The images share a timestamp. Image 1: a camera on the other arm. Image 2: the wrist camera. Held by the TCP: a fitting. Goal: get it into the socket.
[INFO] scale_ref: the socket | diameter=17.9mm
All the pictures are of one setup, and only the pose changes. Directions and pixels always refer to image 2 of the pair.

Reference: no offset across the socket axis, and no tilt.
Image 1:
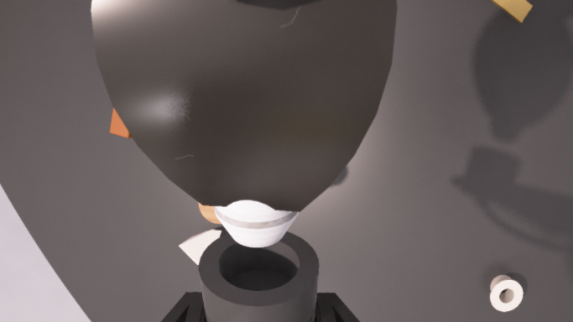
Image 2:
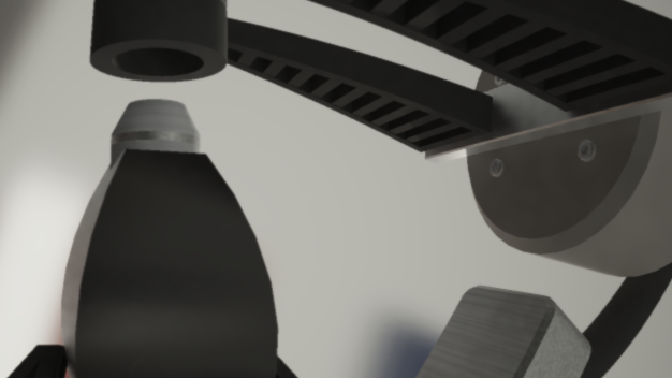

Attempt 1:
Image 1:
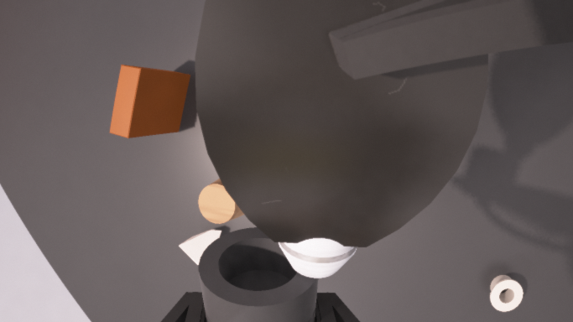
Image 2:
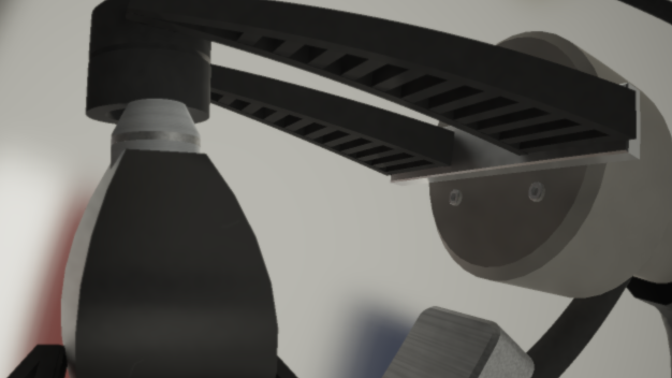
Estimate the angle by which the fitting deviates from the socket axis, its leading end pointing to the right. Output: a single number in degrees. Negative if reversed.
0

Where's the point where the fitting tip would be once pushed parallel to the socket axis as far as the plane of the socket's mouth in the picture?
x=156, y=104

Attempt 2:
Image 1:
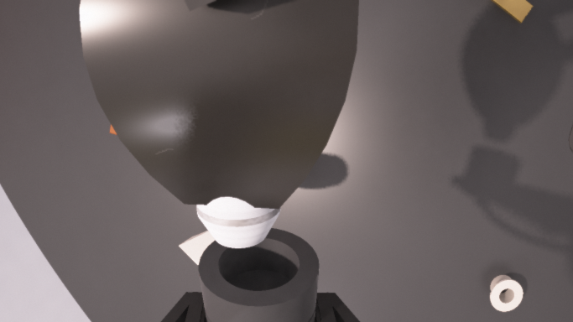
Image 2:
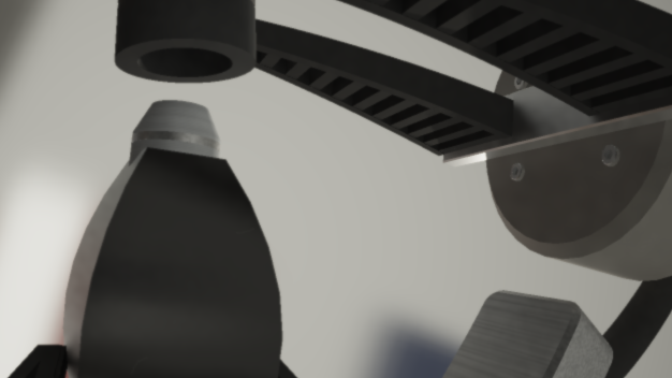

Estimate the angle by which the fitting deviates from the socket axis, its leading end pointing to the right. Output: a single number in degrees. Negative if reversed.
5

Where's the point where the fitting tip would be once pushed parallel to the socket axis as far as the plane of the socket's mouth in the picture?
x=181, y=69
